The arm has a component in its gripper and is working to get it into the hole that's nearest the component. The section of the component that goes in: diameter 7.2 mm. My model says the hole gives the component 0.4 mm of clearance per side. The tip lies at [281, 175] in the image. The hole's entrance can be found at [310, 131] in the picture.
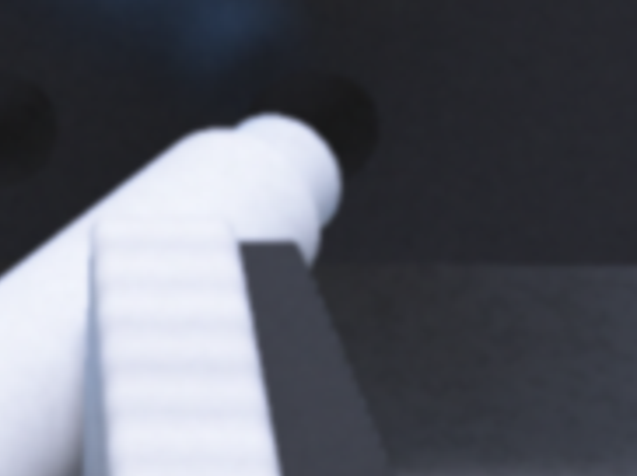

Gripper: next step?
Tilt the component's back end 28.0° right and 14.9° away from the camera, pivoting on its tip. Move the component 2.2 mm right and 1.0 mm away from the camera. Then slide it straight in.
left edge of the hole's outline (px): [242, 147]
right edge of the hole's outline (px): [379, 115]
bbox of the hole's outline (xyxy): [241, 71, 380, 190]
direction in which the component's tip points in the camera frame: [0.54, -0.33, 0.77]
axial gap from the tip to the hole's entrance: 5.7 mm
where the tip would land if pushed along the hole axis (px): [270, 125]
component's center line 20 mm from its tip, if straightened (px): [328, 384]
